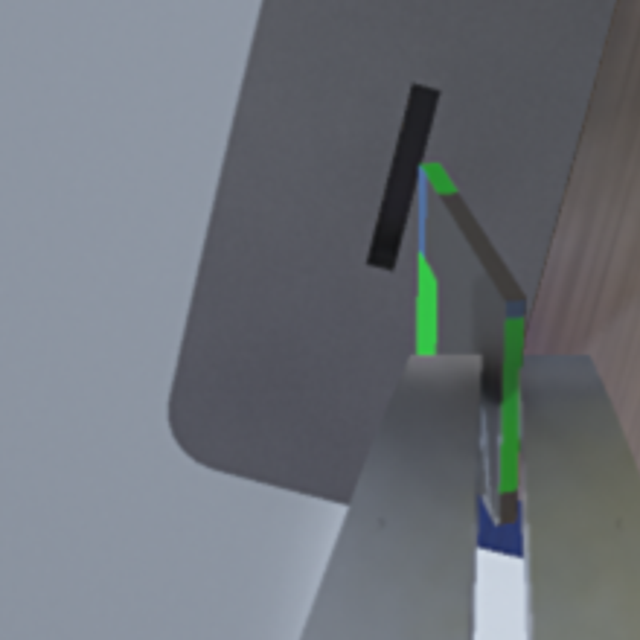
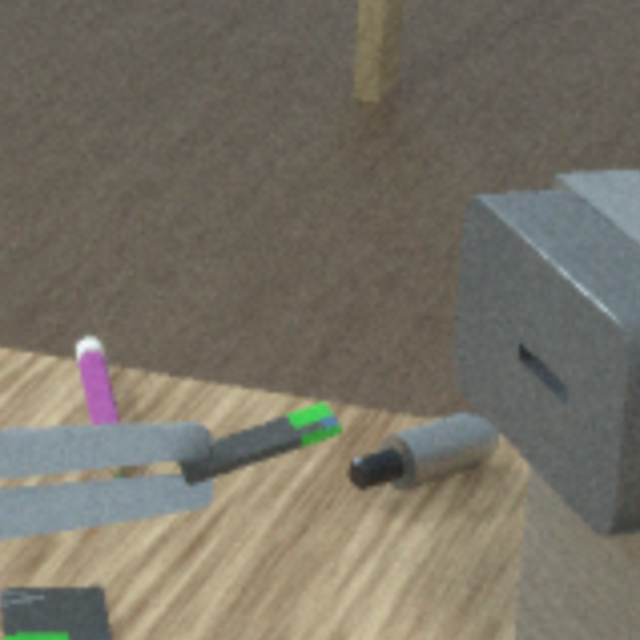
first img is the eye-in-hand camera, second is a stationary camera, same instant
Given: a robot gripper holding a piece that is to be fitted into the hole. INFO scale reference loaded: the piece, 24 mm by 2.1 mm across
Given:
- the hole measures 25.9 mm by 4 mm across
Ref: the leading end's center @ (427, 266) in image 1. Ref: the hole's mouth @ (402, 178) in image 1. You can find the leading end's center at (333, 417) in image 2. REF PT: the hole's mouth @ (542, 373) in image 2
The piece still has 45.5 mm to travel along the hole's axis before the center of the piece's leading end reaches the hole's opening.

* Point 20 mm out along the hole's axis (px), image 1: (393, 208)
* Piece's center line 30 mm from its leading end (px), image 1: (504, 405)
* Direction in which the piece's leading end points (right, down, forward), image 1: [-0.27, -0.33, 0.90]
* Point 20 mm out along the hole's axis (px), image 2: (452, 381)
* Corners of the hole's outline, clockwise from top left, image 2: (519, 341), (567, 388), (566, 406), (518, 359)
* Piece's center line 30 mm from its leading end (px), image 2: (190, 466)
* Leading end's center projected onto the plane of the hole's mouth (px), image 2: (540, 398)
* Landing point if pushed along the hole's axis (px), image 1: (442, 187)
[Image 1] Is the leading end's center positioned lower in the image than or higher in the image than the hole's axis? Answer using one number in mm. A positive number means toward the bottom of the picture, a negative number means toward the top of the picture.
+1
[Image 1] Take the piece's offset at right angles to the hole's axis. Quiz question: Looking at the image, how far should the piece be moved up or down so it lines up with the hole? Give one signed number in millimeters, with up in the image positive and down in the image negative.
+1 mm
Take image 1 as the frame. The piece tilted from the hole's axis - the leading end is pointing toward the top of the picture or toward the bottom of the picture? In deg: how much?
Up, 12°
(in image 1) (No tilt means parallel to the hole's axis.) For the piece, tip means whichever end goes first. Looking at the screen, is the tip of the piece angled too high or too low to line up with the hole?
Too high
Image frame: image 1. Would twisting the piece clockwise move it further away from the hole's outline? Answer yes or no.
No
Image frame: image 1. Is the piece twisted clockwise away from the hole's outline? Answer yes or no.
No
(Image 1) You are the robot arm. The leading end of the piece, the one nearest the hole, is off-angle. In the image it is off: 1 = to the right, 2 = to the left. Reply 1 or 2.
2
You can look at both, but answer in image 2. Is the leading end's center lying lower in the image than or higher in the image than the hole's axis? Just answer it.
Lower
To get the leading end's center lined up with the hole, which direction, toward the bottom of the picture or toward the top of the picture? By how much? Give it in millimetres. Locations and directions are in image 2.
Up, 5 mm
